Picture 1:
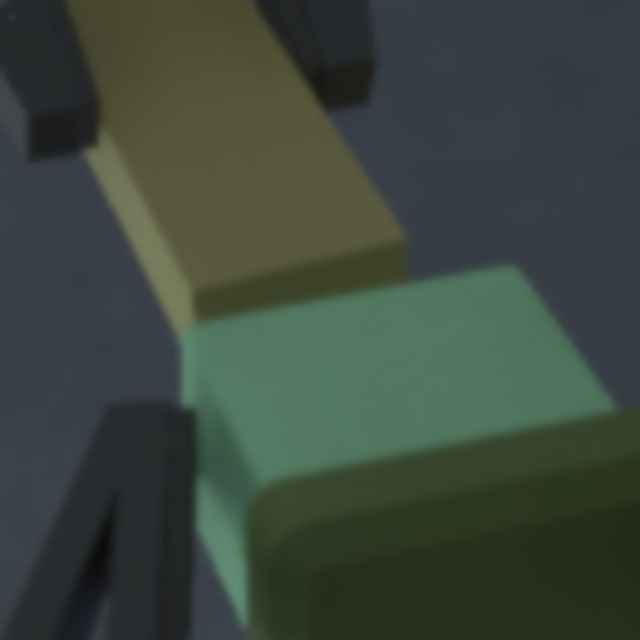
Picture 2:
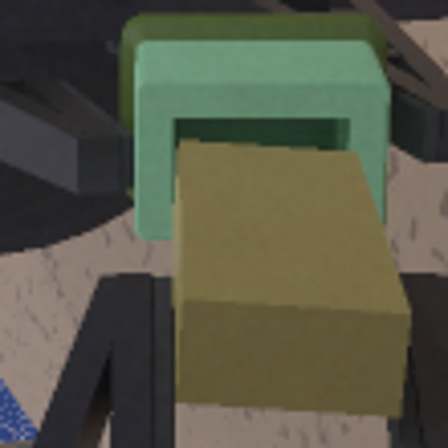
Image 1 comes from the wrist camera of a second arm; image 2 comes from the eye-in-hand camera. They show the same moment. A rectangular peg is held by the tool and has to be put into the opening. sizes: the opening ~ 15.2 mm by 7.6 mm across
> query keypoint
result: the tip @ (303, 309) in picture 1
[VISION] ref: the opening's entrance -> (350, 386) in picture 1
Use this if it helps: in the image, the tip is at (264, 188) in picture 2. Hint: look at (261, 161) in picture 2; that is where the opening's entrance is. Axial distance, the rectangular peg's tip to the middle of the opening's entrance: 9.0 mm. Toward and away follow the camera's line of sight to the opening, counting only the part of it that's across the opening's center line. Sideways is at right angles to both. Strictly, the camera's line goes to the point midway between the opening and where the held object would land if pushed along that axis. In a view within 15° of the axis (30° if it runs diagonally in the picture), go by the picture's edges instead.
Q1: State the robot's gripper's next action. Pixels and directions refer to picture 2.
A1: Roll the rectangular peg 4° counterclockwise, as seen from its tail end. Then guide it straight in.

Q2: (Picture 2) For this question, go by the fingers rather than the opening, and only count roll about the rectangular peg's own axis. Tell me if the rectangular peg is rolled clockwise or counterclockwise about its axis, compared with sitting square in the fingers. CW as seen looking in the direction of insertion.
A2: Clockwise
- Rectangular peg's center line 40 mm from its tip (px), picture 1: (140, 28)
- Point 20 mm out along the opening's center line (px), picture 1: (255, 222)
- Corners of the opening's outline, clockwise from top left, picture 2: (174, 118), (349, 118), (347, 203), (174, 203)
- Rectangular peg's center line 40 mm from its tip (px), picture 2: (290, 347)
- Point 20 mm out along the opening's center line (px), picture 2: (272, 225)
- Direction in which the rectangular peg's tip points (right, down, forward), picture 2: [-0.02, -0.34, 0.94]
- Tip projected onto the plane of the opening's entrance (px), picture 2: (260, 161)
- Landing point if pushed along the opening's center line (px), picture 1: (348, 386)
